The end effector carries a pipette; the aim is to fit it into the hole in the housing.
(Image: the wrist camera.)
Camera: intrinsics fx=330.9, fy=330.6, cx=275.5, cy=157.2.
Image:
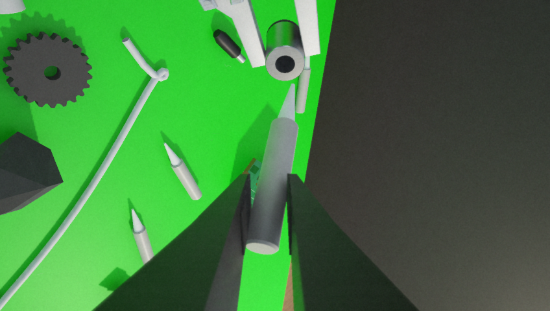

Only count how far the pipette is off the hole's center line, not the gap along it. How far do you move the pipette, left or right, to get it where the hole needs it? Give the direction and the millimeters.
4 mm left

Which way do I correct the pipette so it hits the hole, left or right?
left

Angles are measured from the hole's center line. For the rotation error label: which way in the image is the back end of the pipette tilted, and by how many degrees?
Left, 10°

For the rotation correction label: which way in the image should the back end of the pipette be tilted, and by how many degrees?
Right, 10°

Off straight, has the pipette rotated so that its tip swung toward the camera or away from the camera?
Toward the camera

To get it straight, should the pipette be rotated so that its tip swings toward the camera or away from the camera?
Away from the camera
